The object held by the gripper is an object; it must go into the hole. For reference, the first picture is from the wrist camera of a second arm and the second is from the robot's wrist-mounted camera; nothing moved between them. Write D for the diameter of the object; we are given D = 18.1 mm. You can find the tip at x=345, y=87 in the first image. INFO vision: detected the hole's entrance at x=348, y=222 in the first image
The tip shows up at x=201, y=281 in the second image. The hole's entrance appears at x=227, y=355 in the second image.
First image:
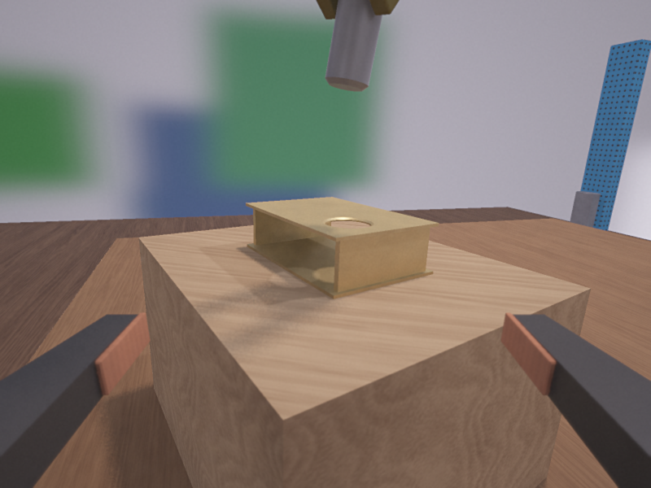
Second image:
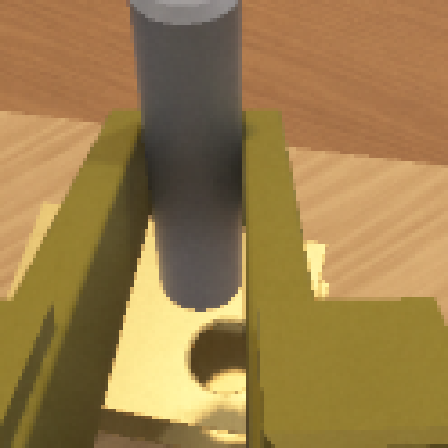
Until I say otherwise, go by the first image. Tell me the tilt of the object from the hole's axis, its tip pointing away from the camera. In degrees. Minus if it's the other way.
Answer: -1
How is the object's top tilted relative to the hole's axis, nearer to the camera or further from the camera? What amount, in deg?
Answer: 1° further
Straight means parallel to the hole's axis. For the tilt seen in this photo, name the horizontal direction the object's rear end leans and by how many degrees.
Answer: Right, 9°
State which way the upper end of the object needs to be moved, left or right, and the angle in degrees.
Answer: Left, 9 degrees
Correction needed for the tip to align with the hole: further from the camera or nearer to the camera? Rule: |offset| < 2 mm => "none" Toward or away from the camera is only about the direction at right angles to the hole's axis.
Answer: Further
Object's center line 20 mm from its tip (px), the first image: x=355, y=34
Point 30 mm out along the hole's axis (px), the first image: x=351, y=156
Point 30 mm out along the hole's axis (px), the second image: x=213, y=308
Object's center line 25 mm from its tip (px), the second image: x=197, y=211
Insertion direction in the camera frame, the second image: [0.09, 0.60, 0.80]
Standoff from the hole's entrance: 57.8 mm
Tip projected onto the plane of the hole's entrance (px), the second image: x=231, y=379
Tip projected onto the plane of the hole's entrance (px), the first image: x=339, y=225
